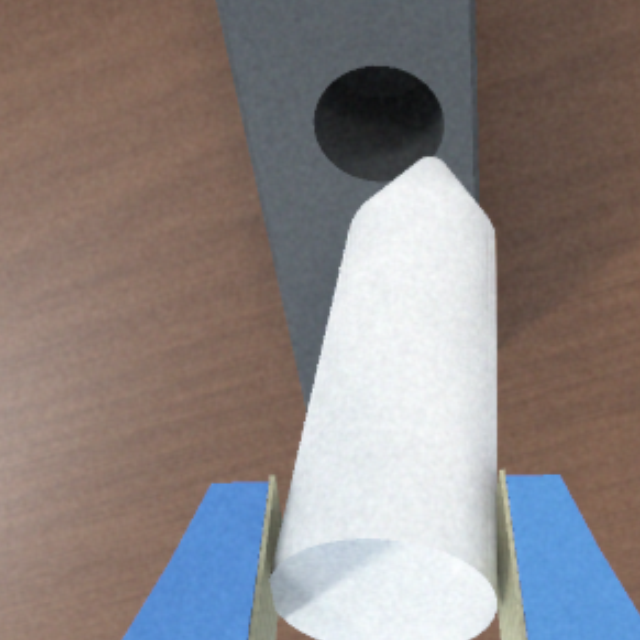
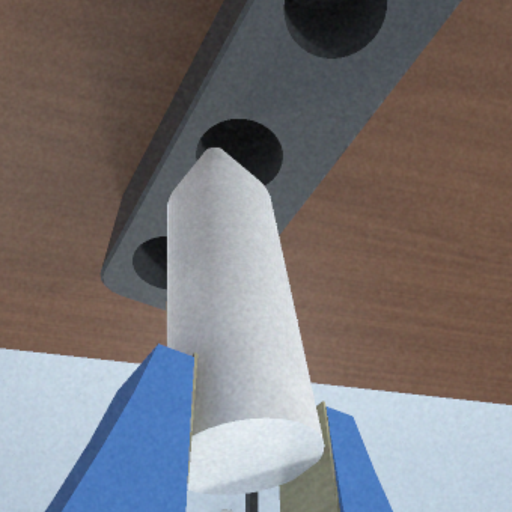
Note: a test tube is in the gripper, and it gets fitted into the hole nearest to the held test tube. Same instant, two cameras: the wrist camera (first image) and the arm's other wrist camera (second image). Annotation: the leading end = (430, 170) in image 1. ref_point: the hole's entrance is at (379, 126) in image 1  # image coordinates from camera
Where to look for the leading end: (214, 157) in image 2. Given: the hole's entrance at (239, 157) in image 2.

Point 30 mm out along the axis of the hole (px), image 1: (377, 212)
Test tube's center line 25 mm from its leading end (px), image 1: (421, 254)
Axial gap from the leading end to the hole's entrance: 12 mm
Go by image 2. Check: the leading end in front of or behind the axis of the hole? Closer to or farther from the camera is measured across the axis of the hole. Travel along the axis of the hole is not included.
In front
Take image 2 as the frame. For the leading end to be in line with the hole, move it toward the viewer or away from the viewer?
Away
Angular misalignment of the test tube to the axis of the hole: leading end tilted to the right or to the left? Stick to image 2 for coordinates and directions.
Left
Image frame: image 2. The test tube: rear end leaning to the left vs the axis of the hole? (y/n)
No
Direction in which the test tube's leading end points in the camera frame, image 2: [-0.16, -0.66, 0.73]
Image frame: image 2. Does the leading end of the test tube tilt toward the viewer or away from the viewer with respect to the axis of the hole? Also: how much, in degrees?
1° toward
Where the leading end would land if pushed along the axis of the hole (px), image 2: (216, 134)
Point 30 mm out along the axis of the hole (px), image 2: (238, 221)
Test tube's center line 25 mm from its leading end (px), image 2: (220, 216)
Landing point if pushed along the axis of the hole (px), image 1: (428, 139)
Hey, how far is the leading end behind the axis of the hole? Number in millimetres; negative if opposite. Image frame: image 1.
3
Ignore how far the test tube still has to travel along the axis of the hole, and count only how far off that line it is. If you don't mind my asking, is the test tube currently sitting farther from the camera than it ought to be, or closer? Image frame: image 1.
farther
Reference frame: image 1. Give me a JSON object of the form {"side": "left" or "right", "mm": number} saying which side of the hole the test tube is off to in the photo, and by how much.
{"side": "right", "mm": 10}
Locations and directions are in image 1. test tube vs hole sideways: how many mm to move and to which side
10 mm, left
